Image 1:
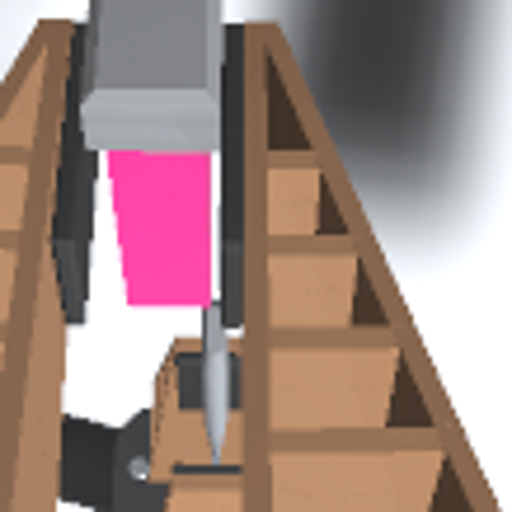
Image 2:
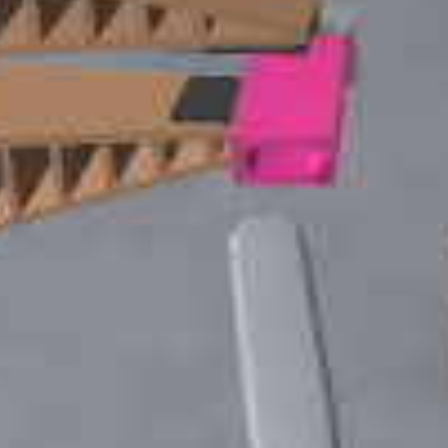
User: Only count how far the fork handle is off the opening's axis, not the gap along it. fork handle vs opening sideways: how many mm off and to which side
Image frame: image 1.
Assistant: 5 mm, right
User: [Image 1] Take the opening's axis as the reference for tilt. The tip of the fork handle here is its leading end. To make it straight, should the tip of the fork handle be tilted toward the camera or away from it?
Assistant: The tip should be tilted 10° away from the camera.
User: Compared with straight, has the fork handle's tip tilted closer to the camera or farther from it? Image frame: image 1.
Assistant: Closer to the camera.
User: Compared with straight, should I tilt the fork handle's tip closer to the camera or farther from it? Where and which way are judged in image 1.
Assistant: Farther from the camera.
